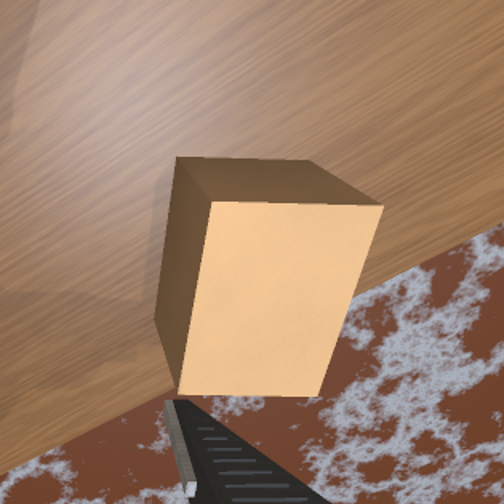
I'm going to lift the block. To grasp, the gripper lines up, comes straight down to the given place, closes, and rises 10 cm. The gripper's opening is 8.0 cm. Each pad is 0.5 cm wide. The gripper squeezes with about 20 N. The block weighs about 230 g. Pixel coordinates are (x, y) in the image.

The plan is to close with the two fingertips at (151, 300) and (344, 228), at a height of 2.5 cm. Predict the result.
It's held firmly, and lifts cleanly.
